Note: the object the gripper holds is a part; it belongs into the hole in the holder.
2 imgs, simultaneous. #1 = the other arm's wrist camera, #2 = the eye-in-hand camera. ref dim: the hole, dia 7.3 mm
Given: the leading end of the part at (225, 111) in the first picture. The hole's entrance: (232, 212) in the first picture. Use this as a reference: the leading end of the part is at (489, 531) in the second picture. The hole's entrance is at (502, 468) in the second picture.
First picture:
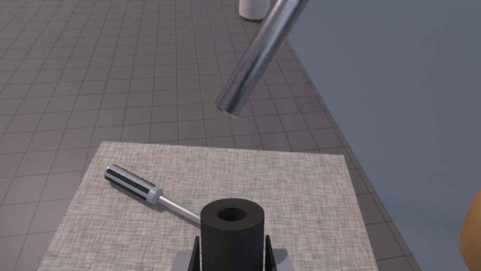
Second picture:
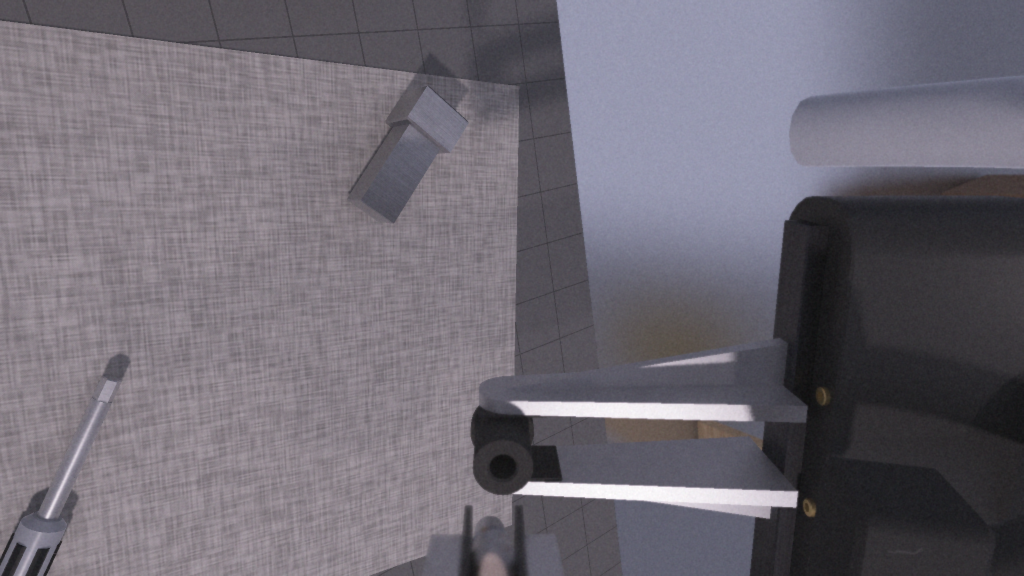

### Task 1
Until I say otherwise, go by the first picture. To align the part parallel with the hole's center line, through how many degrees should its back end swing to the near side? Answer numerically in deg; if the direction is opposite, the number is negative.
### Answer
-2
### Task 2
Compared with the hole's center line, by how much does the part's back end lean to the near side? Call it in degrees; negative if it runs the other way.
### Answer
2
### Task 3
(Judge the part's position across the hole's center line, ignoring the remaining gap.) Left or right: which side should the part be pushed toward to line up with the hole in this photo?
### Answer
right
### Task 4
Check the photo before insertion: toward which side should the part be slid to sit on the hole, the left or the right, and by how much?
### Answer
The right, 2 mm
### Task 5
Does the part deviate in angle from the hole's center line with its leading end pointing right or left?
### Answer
left
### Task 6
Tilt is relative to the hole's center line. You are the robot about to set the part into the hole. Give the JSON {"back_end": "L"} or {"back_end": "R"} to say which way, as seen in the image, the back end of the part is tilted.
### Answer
{"back_end": "R"}
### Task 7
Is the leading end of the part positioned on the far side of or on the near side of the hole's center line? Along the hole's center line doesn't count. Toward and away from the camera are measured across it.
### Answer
far side
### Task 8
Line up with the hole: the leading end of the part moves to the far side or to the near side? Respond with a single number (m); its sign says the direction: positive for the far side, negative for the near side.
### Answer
-0.003
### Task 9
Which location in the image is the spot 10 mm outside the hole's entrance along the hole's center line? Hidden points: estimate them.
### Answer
(232, 175)
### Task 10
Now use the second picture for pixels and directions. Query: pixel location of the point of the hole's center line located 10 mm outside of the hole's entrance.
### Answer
(503, 488)
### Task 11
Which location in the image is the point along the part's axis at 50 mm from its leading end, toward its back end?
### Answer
(492, 557)
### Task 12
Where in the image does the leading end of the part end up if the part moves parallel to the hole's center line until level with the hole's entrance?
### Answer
(490, 473)
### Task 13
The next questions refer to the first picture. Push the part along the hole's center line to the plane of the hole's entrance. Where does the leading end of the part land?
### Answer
(226, 206)
